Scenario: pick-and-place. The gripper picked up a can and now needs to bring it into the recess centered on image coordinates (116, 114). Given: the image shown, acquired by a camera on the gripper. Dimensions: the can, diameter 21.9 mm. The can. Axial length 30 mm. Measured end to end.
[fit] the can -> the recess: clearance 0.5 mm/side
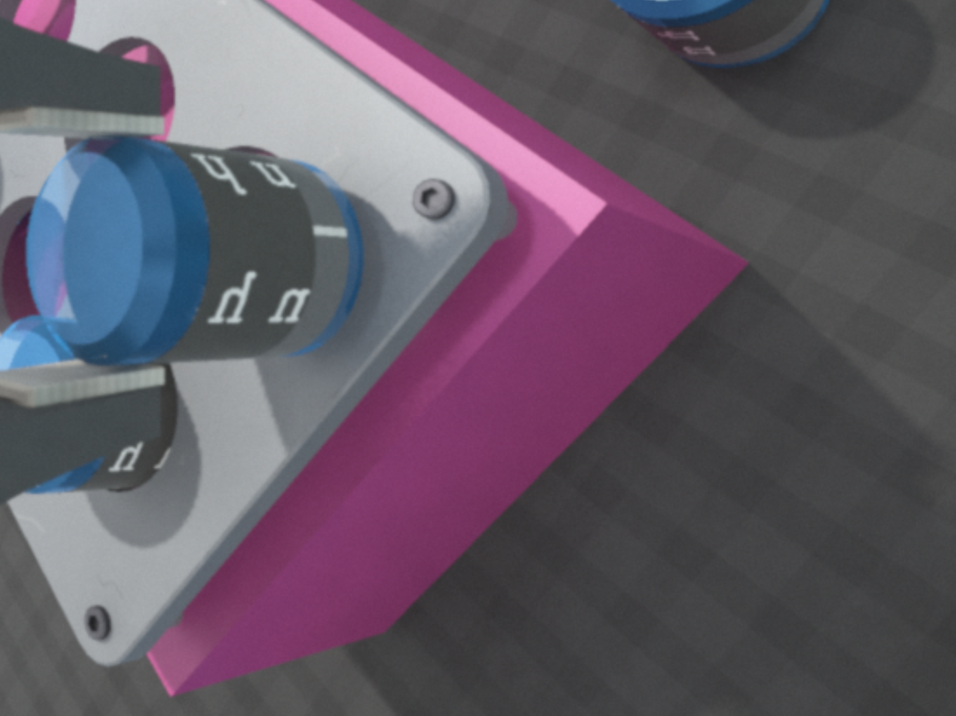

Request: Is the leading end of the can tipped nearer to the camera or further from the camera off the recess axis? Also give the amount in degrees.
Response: nearer, 4 deg

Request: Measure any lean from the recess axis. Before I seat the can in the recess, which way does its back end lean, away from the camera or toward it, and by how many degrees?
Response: Away from the camera, by 4 degrees.

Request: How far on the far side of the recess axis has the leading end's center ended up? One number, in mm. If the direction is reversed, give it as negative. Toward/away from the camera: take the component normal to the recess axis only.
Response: -37

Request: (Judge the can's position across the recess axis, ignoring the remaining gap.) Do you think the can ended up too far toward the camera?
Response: Yes

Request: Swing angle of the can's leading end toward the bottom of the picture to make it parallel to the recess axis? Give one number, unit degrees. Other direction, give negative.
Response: 6

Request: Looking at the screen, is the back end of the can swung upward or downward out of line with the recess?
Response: downward
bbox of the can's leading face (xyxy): [233, 179, 358, 337]
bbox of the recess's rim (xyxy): [64, 37, 174, 191]
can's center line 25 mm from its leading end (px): [120, 249]
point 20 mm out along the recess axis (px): [6, 81]
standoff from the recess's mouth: 2 mm
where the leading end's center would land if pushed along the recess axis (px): [304, 260]
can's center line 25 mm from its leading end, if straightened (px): [136, 228]
